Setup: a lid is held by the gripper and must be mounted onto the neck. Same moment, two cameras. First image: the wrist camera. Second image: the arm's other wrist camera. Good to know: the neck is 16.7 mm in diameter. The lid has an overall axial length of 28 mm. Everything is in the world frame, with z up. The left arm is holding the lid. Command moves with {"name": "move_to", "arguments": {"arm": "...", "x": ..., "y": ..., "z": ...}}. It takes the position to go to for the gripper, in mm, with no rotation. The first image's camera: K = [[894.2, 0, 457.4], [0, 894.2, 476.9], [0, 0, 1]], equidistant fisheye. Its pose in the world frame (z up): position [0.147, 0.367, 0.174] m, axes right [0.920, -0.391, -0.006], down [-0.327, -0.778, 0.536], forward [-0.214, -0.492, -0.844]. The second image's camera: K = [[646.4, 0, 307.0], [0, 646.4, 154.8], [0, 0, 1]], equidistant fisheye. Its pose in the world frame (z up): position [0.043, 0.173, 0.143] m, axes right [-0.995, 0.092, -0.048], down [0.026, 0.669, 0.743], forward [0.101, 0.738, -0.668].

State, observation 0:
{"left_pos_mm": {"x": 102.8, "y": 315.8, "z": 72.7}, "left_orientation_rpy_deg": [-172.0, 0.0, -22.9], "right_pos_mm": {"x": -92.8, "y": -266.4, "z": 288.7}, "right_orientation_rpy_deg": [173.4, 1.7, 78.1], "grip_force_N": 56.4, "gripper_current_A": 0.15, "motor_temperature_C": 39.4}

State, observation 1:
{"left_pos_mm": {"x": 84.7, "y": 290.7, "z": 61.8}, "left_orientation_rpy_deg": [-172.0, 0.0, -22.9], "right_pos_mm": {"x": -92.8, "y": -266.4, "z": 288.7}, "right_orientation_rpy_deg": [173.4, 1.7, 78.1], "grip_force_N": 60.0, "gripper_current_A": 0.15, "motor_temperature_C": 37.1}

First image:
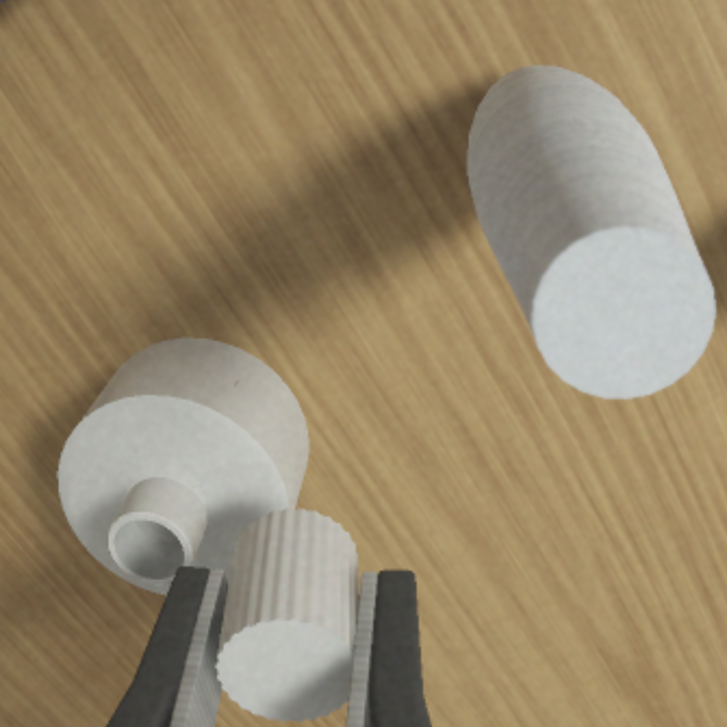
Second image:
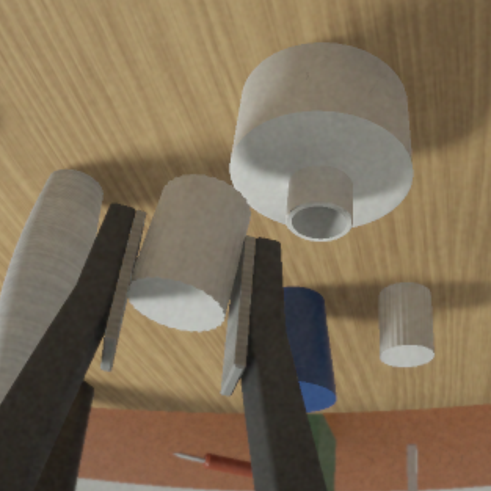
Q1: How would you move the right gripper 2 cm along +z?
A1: {"name": "move_to", "arguments": {"arm": "right", "x": -92.8, "y": -266.4, "z": 308.7}}

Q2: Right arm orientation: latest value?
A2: [173.4, 1.7, 78.1]
